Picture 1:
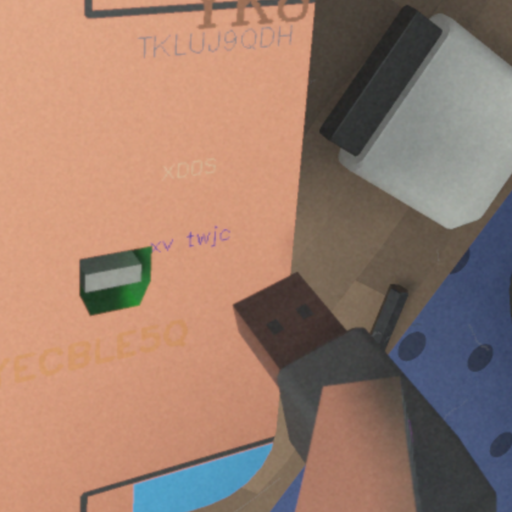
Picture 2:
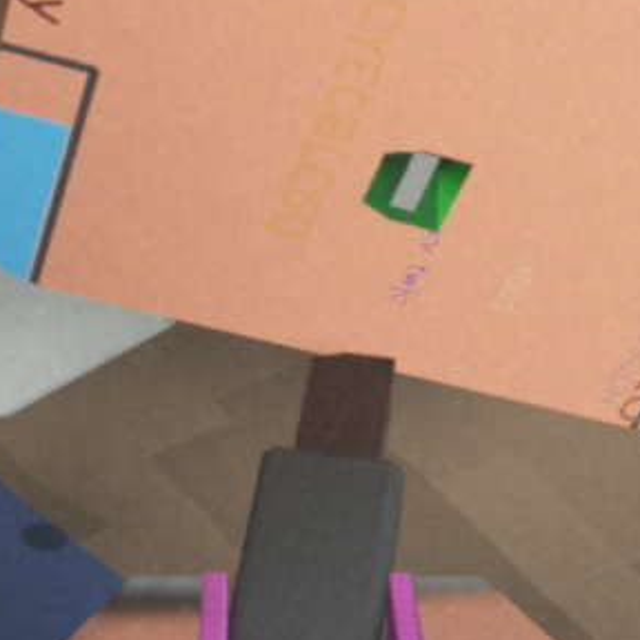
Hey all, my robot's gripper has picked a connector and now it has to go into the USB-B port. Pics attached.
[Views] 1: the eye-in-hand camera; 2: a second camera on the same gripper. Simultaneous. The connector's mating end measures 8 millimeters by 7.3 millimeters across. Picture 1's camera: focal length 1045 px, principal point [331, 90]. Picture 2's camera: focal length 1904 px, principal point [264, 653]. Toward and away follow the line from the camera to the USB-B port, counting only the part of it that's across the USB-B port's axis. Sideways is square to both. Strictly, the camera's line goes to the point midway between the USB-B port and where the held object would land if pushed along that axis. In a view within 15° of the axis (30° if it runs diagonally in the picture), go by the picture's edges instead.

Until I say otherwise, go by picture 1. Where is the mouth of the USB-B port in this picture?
[115, 281]
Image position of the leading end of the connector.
[268, 309]
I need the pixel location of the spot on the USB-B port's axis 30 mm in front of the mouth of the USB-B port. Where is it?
[227, 453]
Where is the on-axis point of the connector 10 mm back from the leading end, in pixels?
[314, 369]
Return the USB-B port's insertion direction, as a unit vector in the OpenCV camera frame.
[-0.49, -0.36, 0.80]
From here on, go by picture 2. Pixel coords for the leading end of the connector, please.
[352, 381]
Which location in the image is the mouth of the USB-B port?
[414, 188]
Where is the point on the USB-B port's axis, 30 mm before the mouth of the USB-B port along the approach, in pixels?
[417, 464]
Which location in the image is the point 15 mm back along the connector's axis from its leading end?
[327, 517]
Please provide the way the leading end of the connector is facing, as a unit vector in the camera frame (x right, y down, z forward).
[0.16, -0.83, 0.53]
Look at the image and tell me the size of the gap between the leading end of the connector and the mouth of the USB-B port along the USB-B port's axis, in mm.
10.2
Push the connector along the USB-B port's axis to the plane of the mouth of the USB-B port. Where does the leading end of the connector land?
[353, 296]
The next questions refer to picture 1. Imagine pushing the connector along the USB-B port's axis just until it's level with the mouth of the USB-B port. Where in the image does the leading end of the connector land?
[230, 263]
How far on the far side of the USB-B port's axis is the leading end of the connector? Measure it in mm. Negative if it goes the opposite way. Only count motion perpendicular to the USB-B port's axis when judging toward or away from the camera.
8.0
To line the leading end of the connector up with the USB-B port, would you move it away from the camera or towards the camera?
Towards
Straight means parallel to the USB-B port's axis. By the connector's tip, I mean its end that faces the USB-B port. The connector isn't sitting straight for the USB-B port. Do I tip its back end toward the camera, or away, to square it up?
Toward
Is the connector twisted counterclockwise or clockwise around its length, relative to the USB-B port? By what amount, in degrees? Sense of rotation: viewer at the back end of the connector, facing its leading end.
17.1° counterclockwise
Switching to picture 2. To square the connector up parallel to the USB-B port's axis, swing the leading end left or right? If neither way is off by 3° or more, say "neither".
Left
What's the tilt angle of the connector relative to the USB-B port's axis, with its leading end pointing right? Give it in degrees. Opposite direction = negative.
7.3
